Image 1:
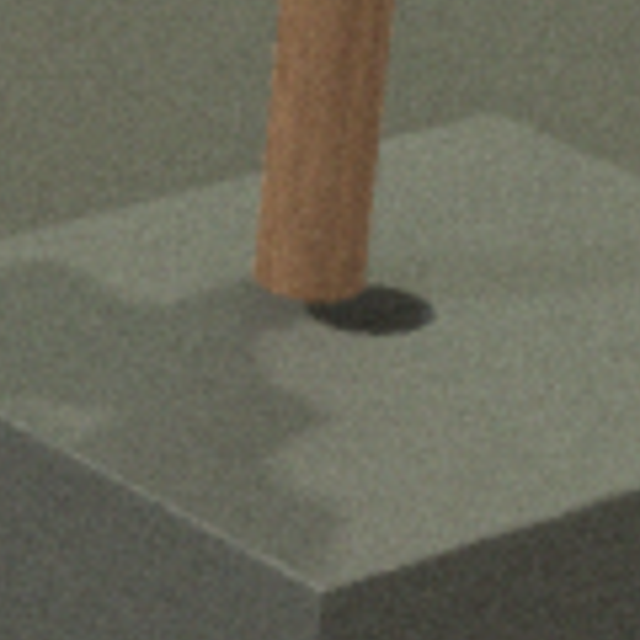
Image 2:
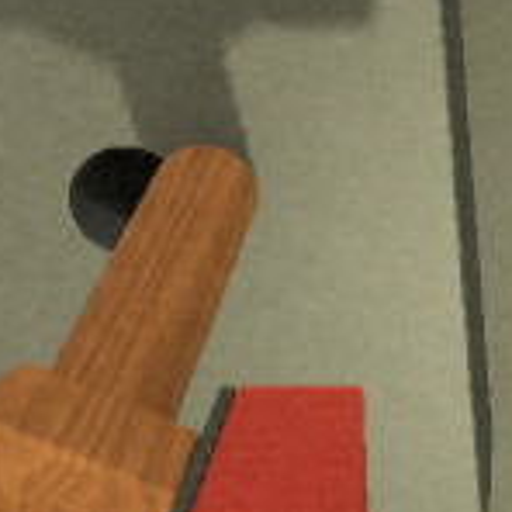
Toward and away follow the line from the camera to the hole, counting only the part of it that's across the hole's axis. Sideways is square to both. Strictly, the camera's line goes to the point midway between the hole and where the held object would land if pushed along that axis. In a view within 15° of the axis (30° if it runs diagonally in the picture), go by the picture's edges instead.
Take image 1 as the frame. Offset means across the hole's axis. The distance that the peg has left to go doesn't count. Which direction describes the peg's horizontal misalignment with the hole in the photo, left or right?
Left
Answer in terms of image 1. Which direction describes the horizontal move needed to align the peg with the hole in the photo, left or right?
Right
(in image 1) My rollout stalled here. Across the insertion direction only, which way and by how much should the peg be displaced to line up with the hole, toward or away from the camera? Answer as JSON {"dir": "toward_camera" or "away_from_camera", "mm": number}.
{"dir": "toward_camera", "mm": 5.4}
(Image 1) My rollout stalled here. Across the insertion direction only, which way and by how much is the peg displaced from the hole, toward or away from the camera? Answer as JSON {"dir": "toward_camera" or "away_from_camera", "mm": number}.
{"dir": "away_from_camera", "mm": 5.4}
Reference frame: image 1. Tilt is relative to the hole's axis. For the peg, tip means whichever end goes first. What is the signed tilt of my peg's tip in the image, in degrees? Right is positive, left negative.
-2°
